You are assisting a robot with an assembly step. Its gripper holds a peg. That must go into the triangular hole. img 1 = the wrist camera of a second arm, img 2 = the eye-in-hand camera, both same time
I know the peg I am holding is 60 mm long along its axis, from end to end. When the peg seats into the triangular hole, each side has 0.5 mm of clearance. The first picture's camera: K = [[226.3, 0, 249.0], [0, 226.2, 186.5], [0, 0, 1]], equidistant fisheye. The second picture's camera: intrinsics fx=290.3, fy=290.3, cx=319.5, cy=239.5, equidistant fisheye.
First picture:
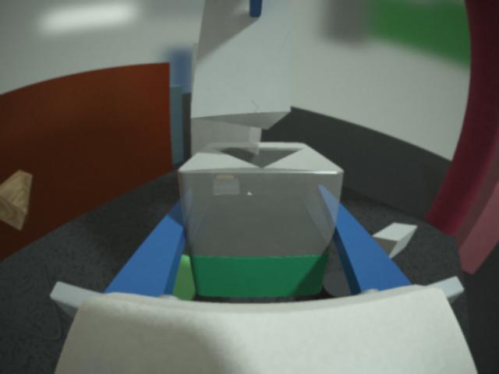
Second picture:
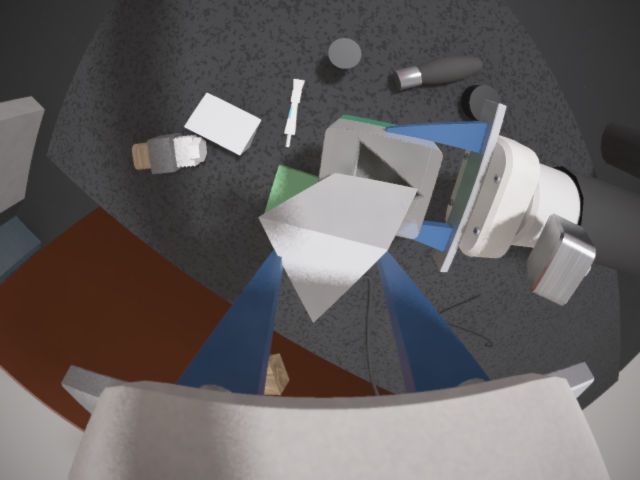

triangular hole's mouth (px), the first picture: (258, 152)
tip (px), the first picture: (248, 120)
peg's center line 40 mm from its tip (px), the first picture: (252, 34)
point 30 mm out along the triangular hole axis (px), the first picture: (259, 78)
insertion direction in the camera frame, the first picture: [0.00, 0.94, 0.33]
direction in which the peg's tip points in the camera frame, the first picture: [-0.04, 0.99, 0.10]
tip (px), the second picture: (372, 203)
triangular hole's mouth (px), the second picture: (375, 185)
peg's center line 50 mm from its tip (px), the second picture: (330, 251)
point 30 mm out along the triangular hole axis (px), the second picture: (373, 211)
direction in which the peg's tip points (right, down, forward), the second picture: [0.43, -0.41, 0.81]
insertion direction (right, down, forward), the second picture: [0.20, -0.51, 0.83]
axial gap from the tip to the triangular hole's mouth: 13 mm
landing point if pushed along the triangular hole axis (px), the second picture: (373, 193)
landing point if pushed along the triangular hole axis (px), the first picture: (248, 152)

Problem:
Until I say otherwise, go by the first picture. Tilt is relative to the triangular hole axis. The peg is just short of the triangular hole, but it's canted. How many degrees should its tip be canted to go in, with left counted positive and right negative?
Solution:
-2°

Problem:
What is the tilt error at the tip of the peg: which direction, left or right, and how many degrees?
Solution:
Left, 2°

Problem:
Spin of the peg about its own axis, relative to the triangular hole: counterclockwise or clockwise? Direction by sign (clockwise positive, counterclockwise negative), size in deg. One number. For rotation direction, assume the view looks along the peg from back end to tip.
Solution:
-36

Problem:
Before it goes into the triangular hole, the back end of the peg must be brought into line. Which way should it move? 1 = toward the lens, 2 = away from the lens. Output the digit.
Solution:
1

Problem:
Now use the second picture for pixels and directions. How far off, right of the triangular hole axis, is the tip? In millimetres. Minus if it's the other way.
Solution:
-1
